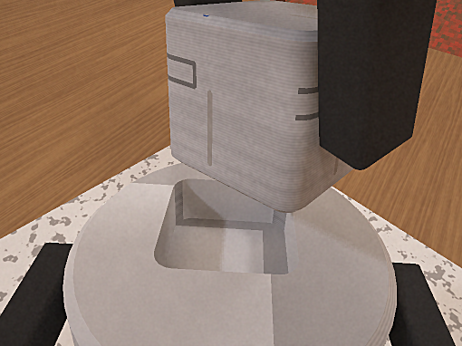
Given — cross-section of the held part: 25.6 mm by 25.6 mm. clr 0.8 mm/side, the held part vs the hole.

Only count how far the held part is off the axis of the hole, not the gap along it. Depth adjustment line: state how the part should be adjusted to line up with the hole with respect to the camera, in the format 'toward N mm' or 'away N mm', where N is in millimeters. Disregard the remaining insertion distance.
away 6.0 mm
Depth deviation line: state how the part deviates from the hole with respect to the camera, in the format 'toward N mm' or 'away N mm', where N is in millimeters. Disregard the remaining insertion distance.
toward 6.0 mm
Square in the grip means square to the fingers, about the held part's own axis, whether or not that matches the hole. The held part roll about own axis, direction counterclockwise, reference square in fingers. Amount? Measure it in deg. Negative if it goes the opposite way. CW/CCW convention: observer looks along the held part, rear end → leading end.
14
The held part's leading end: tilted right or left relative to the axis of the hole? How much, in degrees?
1° right
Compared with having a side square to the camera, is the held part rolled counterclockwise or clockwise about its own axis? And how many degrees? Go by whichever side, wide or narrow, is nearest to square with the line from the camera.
35° clockwise
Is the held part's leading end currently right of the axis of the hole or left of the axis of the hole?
right
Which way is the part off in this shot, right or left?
It's off to the right.
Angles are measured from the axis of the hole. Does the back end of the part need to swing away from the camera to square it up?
No
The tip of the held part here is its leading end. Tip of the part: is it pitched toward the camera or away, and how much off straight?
Toward, 5°
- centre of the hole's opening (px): (229, 219)
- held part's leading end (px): (271, 157)
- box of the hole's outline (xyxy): [149, 177, 301, 275]
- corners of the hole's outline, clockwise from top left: (176, 177), (289, 184), (301, 275), (149, 267)
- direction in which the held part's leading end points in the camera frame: [-0.04, 0.91, 0.41]
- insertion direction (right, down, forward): [-0.06, 0.87, 0.49]
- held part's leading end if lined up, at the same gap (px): (234, 137)
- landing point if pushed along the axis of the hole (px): (261, 243)
